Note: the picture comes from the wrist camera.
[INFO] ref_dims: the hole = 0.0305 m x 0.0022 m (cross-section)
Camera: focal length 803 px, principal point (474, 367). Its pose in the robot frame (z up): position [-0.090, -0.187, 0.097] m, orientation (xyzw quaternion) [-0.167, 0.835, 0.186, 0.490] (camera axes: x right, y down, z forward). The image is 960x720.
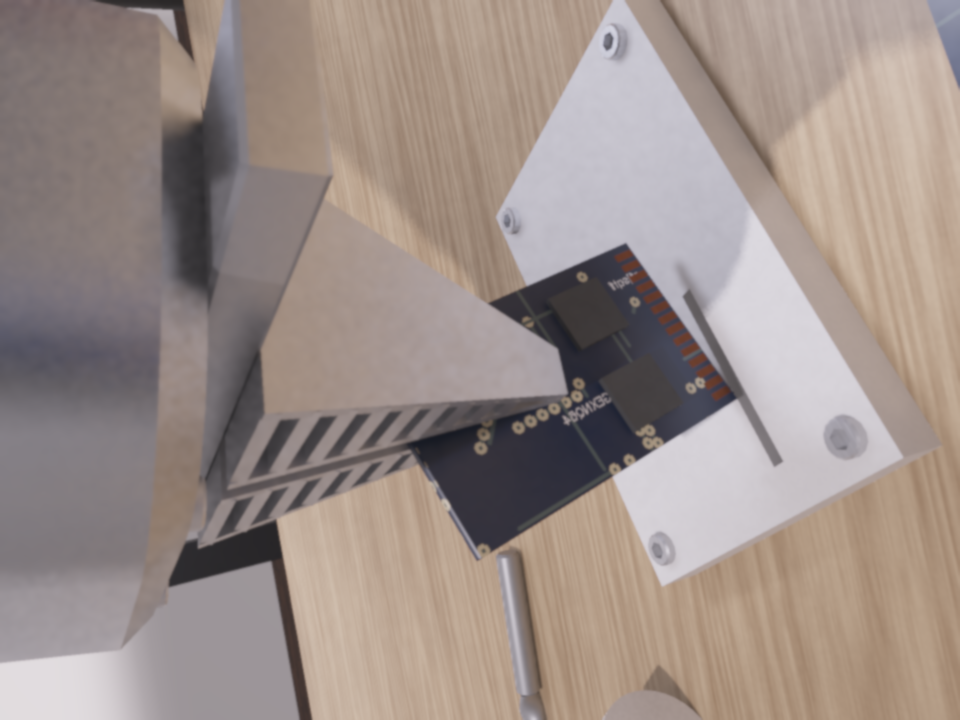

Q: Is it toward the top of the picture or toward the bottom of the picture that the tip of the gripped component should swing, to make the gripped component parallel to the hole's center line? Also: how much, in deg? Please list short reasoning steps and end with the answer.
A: Tip at (678, 320)
30 mm back along its center line: (532, 397)
If it were straight, that would be at (513, 346)
The difference has a component of 53.0 px toward the bottom of the picture
At about 7.19 px/mm, that's 53.0 / 7.19 = 7.4 mm
Its back end leans asin(7.4 / 30) = 14° that way, so its tip points toward the top of the picture
=> down, 14 degrees
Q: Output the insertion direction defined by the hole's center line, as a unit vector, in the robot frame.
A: [0.00, 0.00, -1.00]
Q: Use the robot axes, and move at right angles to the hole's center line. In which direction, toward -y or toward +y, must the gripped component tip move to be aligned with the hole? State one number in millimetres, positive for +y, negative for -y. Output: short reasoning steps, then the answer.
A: Move toward the bottom of the picture ≈ 9.6 mm, along [-0.56, 0.83, 0.00]
Move away from the viewer ≈ -4.8 mm, along [0.83, 0.56, 0.00]
y: 9.6 × 0.83 + -4.8 × 0.56 = 5.3 mm
=> 5.3
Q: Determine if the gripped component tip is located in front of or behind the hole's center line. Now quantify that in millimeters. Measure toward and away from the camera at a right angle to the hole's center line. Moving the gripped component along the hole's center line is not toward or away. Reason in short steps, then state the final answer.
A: Tip at (678, 320), hole at (730, 374)
Gap along the axis ≈ 3.7 mm
Pushed straight in, it lands at (696, 317)
Its miss has a component of 22.2 px away from the viewer
Scale that way ≈ 4.61 px/mm
Offset = 22.2 / 4.61 = 4.8 mm
=> behind, 4.8 mm
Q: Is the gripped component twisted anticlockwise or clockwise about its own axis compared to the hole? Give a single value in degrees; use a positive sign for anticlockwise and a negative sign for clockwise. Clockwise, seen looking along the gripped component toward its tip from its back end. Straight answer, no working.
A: -4
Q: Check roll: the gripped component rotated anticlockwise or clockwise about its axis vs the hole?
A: clockwise
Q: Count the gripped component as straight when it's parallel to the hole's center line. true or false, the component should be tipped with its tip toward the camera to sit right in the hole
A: true
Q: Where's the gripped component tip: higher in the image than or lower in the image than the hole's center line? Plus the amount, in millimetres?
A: higher, 9.6 mm
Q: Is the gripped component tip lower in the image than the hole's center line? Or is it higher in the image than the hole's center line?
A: higher
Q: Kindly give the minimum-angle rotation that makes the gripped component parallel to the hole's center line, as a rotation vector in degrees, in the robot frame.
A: [11, 9, 0]
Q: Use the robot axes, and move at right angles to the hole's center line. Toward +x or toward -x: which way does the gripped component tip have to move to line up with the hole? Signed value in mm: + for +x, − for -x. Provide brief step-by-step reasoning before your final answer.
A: Move toward the bottom of the picture ≈ 9.6 mm, along [-0.56, 0.83, 0.00]
Move away from the viewer ≈ -4.8 mm, along [0.83, 0.56, 0.00]
x: 9.6 × -0.56 + -4.8 × 0.83 = -9.4 mm
=> -9.4
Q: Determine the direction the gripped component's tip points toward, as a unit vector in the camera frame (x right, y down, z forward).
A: [0.80, -0.38, 0.47]
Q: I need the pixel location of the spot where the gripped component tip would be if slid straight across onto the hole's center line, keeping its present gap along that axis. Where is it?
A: (711, 378)
